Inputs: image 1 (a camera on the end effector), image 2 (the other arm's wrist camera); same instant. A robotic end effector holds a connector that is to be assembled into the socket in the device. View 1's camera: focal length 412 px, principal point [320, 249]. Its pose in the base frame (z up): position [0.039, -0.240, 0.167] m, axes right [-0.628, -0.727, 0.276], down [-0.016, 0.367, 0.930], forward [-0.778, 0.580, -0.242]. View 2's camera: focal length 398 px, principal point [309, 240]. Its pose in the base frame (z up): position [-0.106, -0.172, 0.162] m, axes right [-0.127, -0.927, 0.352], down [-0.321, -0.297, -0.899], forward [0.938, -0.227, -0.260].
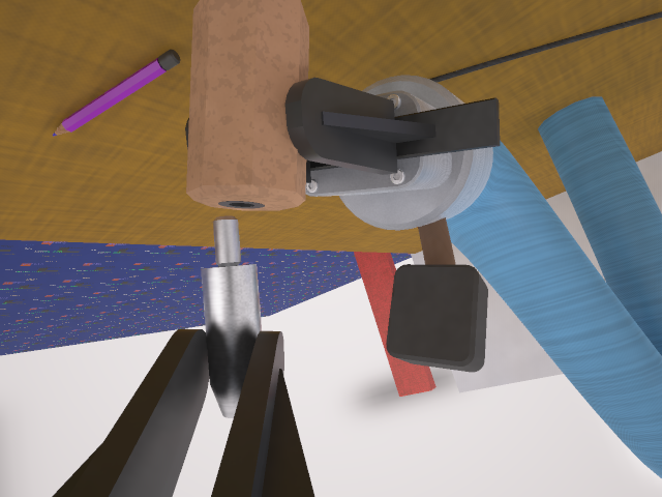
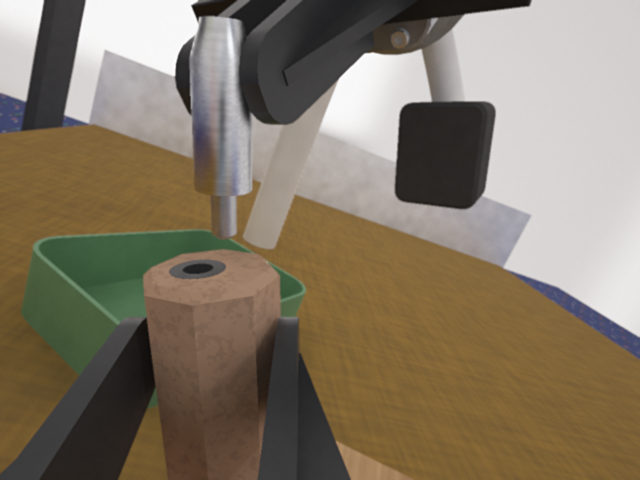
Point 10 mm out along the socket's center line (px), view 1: [240, 245]
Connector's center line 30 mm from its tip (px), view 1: [235, 352]
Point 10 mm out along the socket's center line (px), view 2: [194, 221]
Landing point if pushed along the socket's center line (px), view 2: [225, 254]
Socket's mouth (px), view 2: [198, 268]
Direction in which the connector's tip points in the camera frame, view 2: [-0.07, 0.93, 0.37]
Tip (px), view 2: [224, 236]
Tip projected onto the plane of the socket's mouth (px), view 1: [225, 197]
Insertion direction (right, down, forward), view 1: [0.02, -1.00, 0.05]
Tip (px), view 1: [225, 217]
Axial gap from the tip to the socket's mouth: 4.4 mm
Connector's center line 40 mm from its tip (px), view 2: [221, 38]
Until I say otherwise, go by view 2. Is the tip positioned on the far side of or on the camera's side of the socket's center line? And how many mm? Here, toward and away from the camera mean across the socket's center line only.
Far side, 8.0 mm
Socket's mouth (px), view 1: [241, 204]
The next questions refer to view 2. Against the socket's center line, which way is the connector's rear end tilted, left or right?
Right
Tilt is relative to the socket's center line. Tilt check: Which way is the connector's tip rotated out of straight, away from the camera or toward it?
The tip is rotated 6° away from the camera.
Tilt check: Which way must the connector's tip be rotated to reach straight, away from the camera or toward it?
The tip must be rotated 6° toward the camera.
